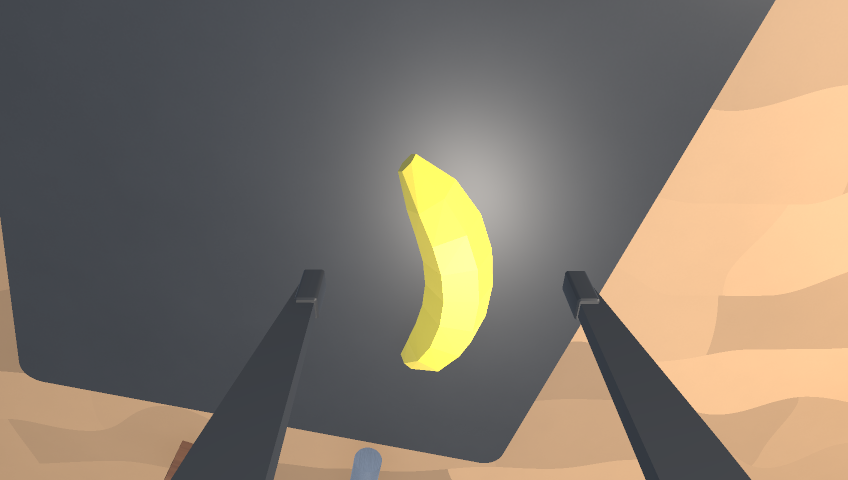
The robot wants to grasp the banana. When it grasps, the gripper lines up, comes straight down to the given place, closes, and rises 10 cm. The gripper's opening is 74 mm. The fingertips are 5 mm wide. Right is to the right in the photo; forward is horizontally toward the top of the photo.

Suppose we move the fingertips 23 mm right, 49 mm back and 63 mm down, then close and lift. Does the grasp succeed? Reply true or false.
true

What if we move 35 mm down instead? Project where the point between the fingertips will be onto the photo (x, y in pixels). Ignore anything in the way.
[440, 224]

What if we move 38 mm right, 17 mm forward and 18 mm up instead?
[593, 266]
